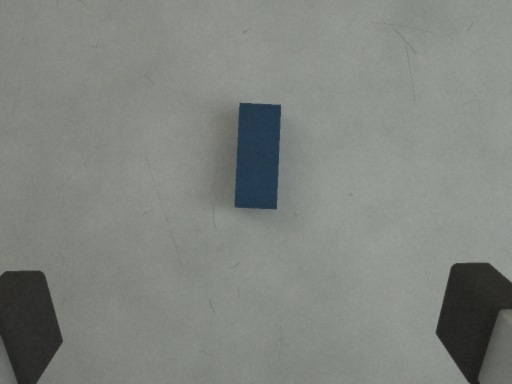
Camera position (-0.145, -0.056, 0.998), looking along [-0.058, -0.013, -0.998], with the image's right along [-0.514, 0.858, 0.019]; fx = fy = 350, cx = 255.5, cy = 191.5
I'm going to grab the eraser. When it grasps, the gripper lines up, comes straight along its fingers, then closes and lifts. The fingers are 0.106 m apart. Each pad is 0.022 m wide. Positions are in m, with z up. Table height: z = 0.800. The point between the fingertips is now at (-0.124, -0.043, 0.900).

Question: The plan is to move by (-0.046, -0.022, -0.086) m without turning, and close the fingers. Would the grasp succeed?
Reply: Yes
